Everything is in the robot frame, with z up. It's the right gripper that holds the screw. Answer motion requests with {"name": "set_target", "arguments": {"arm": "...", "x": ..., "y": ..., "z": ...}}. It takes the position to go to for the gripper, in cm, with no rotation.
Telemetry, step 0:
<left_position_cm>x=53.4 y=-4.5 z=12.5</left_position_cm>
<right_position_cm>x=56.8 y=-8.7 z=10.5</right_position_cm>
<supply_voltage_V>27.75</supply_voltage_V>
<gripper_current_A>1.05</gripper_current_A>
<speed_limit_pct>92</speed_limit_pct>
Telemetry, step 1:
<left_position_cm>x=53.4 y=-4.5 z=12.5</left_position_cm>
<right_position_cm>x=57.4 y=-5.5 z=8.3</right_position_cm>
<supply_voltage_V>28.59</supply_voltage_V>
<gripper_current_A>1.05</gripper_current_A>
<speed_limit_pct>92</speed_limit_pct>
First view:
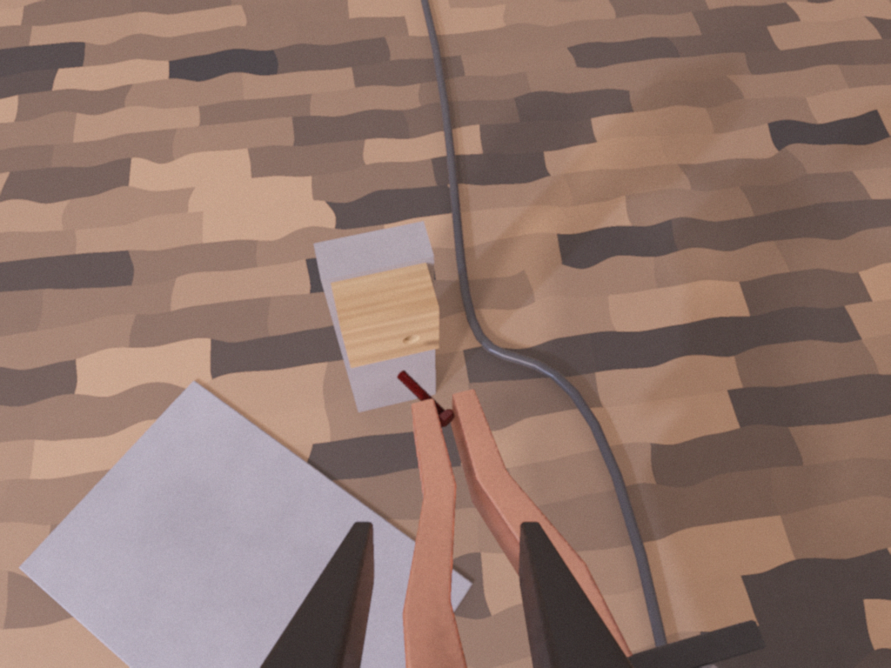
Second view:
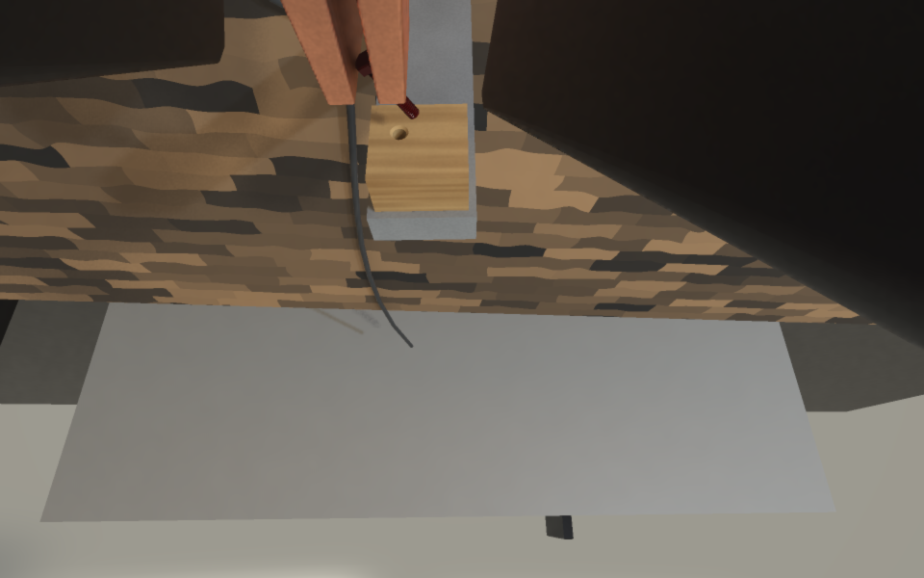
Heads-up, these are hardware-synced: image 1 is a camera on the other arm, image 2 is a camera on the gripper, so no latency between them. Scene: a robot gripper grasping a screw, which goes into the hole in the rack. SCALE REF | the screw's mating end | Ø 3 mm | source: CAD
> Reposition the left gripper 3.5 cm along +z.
{"name": "set_target", "arguments": {"arm": "left", "x": 53.4, "y": -4.5, "z": 16.0}}

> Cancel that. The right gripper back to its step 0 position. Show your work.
Now at x=57.4 y=-5.5 z=8.3
Move by x=-0.6 y=-3.2 z=2.2
x: 57.4 - 0.6 = 56.8
y: -5.5 - 3.2 = -8.7
z: 8.3 + 2.2 = 10.5
Answer: {"name": "set_target", "arguments": {"arm": "right", "x": 56.8, "y": -8.7, "z": 10.5}}
